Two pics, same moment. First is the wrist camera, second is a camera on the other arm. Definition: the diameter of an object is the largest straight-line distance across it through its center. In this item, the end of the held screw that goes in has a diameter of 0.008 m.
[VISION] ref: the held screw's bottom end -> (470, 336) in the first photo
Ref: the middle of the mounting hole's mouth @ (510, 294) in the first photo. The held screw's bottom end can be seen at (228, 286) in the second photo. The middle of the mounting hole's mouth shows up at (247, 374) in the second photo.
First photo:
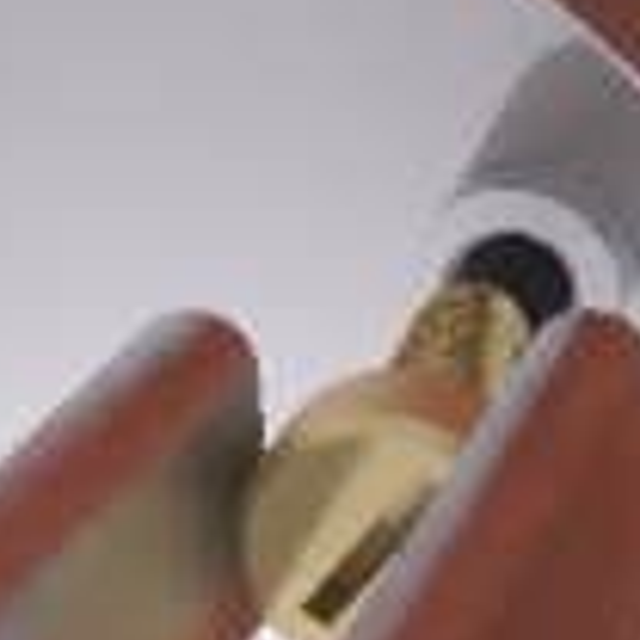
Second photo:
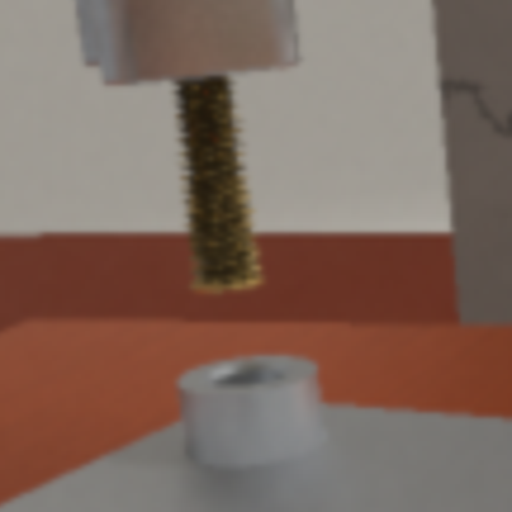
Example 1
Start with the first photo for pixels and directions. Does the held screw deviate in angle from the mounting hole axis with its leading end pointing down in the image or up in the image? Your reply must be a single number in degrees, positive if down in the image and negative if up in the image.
0
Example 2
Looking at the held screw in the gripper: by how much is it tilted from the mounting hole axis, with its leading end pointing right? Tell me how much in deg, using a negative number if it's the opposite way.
-5
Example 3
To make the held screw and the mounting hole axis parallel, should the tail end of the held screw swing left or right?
left
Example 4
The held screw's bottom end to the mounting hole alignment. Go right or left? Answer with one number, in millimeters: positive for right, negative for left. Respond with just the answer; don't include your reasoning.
0.0
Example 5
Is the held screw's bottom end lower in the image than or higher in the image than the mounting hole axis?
higher
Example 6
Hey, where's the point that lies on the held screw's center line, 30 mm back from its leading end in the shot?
(376, 544)
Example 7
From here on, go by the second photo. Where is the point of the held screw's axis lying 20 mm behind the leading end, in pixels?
(204, 104)
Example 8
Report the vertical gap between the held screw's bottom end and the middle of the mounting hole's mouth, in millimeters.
10.3 mm
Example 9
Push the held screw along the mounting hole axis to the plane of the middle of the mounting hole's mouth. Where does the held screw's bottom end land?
(238, 375)
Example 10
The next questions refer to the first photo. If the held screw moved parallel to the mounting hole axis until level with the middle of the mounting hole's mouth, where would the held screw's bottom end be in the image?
(508, 281)
